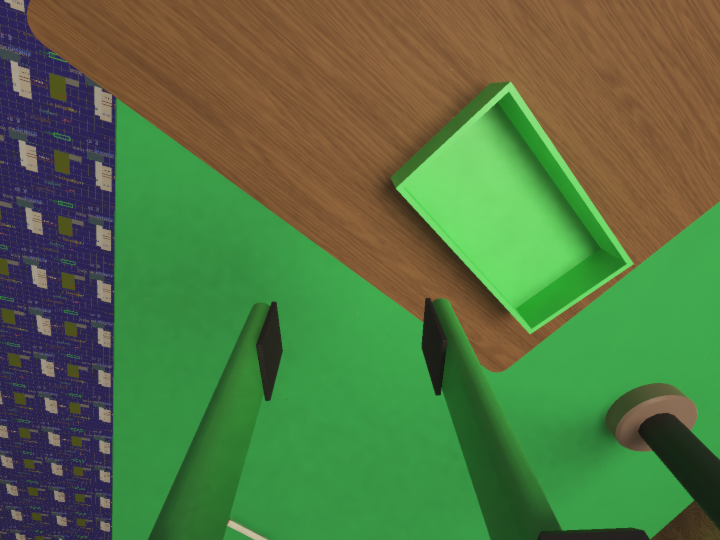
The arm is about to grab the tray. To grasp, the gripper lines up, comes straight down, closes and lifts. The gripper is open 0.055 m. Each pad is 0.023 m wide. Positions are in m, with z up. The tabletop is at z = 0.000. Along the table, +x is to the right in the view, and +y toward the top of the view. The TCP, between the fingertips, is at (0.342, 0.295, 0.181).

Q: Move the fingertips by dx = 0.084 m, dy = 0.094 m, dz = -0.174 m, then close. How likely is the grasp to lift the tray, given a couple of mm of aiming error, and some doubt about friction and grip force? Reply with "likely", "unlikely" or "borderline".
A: unlikely

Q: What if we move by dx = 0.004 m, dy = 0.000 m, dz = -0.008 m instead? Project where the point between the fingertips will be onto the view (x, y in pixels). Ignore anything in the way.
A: (360, 313)

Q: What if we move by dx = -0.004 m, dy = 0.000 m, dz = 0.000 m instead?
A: (340, 325)
